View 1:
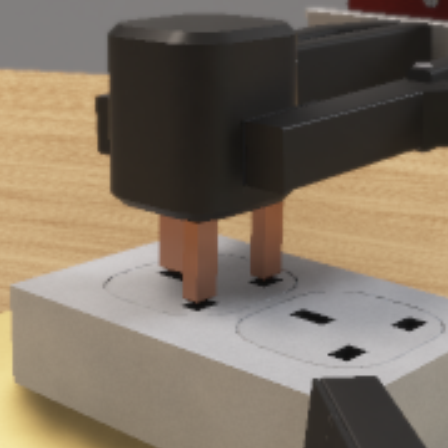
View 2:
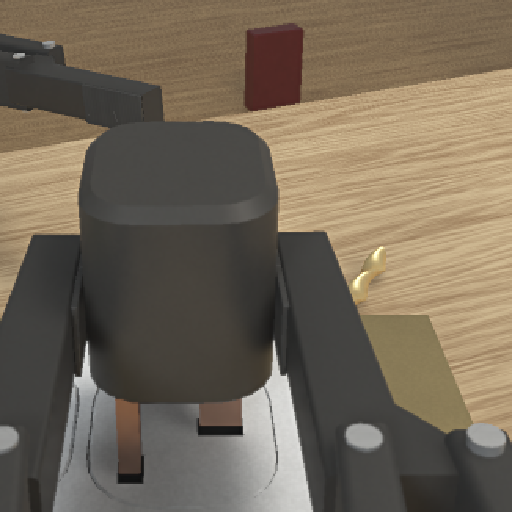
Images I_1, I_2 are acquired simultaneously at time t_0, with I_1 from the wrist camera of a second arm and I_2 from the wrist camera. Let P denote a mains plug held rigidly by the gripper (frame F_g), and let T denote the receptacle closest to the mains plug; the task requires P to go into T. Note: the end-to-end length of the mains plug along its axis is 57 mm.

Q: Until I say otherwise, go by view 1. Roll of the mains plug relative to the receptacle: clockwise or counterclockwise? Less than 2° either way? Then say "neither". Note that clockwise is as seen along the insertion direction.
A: neither
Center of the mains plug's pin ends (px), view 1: x=201, y=276
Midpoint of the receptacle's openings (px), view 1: x=201, y=282
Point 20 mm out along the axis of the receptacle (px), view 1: x=202, y=196
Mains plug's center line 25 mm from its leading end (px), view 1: x=202, y=168
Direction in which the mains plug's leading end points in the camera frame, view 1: [0.04, 0.95, 0.32]
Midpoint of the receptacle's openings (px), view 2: x=181, y=427
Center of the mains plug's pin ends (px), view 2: x=181, y=421
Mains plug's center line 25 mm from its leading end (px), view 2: x=180, y=315
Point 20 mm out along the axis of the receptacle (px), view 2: x=180, y=344
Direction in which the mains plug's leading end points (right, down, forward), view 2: [0.02, 0.90, 0.43]
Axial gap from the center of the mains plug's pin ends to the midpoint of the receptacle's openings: 1 mm
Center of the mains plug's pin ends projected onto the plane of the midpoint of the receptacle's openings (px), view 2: x=181, y=426
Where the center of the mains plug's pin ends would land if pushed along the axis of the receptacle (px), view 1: x=201, y=282

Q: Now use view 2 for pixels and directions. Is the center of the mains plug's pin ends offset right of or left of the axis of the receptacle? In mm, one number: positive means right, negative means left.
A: 0

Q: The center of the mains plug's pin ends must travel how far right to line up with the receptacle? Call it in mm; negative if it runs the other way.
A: 0
